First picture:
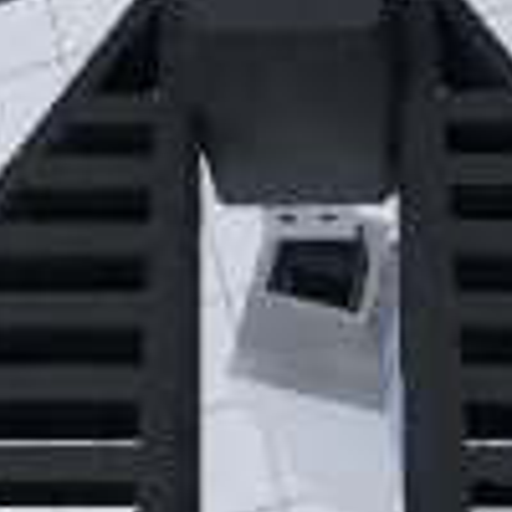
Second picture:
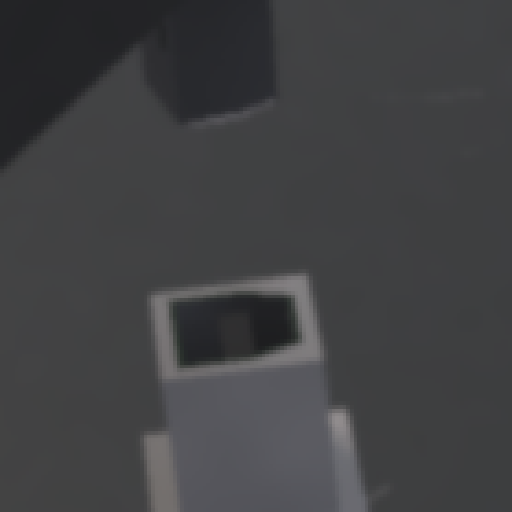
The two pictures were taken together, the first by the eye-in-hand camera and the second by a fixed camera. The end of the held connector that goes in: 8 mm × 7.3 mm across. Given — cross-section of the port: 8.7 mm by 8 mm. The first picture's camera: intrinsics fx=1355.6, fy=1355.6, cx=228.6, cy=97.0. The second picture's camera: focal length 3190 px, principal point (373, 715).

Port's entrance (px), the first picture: (321, 260)
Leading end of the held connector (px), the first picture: (310, 201)
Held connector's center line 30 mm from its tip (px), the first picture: (294, 52)
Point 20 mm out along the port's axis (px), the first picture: (320, 199)
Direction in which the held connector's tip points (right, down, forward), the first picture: [0.09, 0.42, 0.90]
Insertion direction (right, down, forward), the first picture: [0.07, 0.38, 0.92]
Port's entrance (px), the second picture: (235, 326)
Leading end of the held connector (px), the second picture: (213, 96)
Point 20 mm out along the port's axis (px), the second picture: (203, 68)
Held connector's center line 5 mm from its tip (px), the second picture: (207, 26)
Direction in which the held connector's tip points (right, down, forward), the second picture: [0.04, 0.81, 0.58]
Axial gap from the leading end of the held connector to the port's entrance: 17.3 mm
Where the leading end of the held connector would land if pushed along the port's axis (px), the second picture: (240, 318)
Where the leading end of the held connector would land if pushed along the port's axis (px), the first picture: (312, 253)
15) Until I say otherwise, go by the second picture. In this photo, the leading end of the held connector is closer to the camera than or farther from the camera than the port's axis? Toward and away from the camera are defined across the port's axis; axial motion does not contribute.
Farther
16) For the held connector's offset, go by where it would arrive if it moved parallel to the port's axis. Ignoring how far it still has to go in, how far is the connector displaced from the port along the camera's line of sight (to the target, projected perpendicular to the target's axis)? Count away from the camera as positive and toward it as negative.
+1.1 mm
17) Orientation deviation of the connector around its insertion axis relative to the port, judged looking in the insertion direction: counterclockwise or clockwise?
counterclockwise
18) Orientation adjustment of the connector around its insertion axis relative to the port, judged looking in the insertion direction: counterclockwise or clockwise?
clockwise
